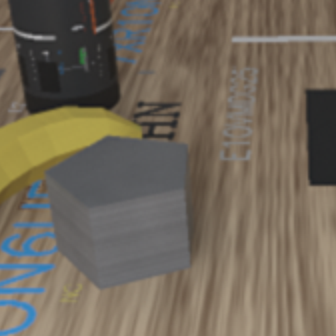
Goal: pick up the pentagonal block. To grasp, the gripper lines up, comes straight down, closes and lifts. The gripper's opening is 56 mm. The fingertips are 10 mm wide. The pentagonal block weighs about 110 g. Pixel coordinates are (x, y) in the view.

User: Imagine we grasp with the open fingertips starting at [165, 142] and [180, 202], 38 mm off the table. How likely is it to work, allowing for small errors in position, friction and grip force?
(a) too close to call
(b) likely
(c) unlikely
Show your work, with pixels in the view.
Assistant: Way in: clear.
The fingers overlap it by 4 mm from their tips.
Width at the pads: 48 mm
Once gripped, the pads press on it about 20° from head-on.
Weight: about 110 g
Center of mass: [127, 207], 22 mm horizontally from the middle of where it's gripped
The pads can hold that.
Answer: b
